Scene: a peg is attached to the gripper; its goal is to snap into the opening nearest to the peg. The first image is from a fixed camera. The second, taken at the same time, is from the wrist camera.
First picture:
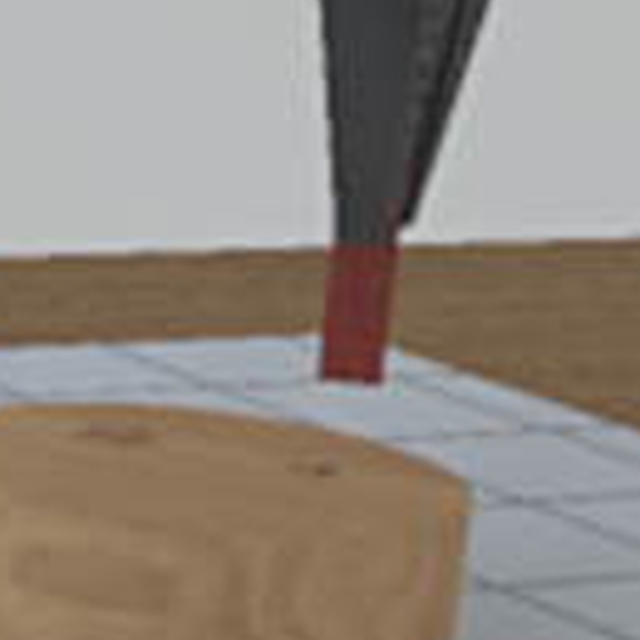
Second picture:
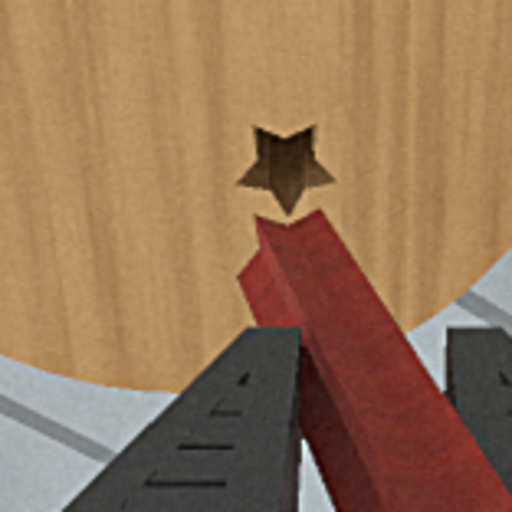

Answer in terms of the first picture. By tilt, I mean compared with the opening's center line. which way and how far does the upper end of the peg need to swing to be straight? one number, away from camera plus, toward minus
-10.7°

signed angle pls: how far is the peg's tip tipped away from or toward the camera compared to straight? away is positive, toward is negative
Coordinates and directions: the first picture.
-10.7°

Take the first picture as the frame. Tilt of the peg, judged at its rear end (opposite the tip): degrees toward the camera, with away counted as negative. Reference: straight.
-10.7°

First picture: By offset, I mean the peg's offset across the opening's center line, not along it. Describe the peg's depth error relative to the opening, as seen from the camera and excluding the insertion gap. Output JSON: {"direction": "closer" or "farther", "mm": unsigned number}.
{"direction": "closer", "mm": 1}

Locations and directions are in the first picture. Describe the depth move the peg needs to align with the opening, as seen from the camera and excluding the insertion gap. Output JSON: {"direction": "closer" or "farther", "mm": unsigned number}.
{"direction": "farther", "mm": 1}

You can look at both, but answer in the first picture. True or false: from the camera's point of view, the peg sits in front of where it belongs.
True

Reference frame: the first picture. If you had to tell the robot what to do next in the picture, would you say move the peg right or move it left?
I'd say move it left.

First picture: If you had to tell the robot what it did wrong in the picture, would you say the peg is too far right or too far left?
I'd say it's too far right.

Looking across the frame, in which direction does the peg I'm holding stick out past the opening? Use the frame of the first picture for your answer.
To the right.
